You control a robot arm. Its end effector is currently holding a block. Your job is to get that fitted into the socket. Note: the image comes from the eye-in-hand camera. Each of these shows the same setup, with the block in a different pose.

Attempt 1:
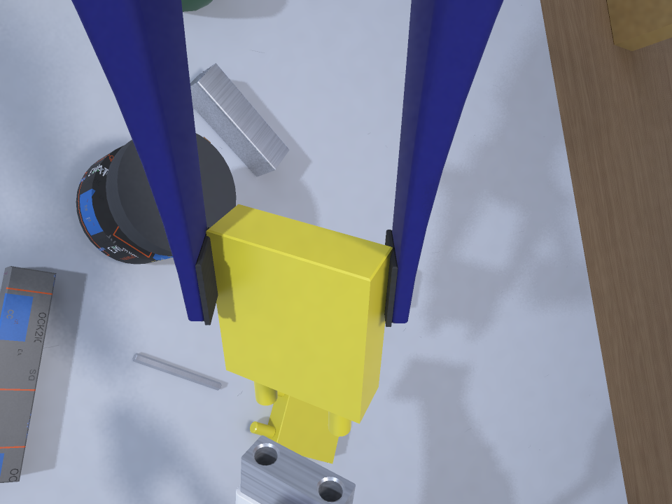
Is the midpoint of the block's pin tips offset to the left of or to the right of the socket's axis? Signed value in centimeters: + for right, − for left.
0.0

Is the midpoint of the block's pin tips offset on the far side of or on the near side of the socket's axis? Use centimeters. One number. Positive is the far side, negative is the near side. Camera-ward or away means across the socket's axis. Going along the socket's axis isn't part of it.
0.0

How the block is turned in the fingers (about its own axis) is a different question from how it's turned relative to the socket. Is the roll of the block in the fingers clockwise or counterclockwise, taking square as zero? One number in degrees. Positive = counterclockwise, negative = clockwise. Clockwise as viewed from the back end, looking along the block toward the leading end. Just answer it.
-26
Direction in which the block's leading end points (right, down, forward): [-0.02, 0.81, 0.59]

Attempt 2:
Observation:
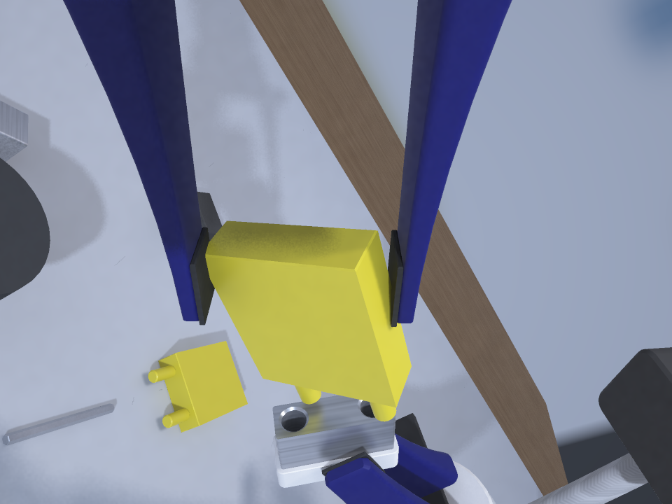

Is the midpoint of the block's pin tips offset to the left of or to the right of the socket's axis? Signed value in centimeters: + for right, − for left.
0.4

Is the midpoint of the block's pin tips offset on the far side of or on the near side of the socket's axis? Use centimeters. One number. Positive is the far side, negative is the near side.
-0.1

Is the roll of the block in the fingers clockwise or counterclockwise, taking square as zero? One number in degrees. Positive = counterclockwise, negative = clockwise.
-24
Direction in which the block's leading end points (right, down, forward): [0.24, 0.75, 0.61]
